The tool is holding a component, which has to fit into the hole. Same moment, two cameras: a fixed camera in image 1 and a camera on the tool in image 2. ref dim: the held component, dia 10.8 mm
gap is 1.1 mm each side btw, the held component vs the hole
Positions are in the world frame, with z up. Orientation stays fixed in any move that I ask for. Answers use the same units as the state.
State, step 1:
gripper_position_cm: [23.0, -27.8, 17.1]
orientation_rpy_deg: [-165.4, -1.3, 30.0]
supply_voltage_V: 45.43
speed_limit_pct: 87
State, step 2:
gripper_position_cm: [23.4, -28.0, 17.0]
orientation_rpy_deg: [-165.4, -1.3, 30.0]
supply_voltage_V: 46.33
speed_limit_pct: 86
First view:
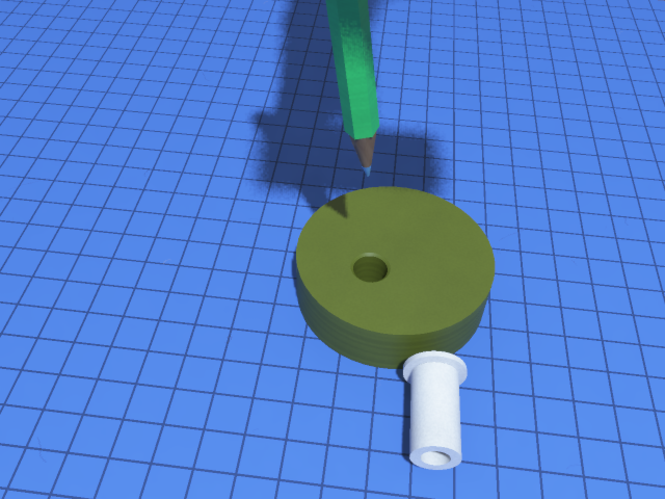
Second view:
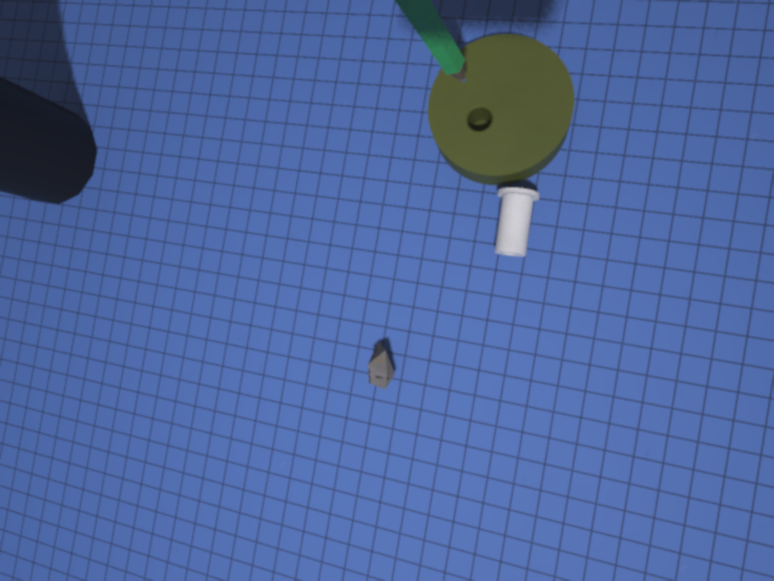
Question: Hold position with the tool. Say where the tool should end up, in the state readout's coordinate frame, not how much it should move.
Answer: [23.4, -28.0, 17.0]
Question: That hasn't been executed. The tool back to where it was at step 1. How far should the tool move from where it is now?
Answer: [-0.4, 0.2, 0.1]
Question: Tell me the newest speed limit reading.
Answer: 86%
